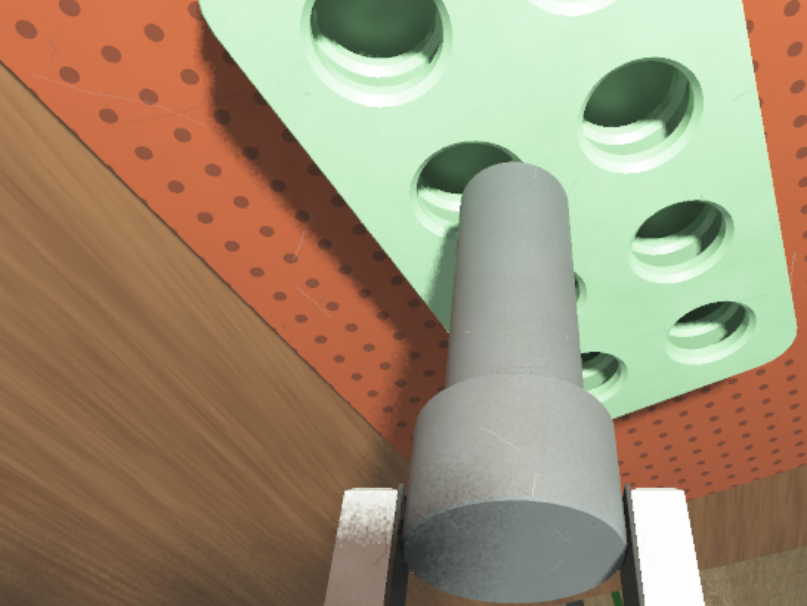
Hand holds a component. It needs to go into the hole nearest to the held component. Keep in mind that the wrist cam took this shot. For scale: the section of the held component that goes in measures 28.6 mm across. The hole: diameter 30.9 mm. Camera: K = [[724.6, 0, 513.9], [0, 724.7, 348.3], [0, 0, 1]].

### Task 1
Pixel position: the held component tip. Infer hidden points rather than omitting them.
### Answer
[514, 204]
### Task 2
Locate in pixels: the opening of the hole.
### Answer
[471, 194]
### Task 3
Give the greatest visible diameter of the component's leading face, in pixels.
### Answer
92
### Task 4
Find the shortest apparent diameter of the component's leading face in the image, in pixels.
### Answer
76
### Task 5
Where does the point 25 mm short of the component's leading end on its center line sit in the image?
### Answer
[514, 266]
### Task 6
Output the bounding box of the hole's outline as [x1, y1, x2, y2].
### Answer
[417, 147, 524, 236]
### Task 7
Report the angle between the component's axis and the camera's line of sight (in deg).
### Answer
36.3
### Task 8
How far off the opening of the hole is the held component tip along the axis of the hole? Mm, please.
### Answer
14.7 mm
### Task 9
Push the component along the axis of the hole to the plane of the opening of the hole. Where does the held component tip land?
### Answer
[506, 171]
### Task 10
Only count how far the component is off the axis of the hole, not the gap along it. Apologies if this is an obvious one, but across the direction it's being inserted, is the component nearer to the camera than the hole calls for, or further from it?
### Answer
nearer
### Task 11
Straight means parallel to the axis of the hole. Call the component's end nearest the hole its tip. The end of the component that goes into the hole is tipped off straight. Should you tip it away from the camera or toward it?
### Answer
toward
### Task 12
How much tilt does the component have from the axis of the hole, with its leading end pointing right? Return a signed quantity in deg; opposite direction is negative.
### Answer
+8.1
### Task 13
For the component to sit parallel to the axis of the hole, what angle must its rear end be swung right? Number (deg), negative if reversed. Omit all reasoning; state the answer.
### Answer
+8.1
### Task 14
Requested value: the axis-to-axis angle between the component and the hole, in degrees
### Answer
8.6
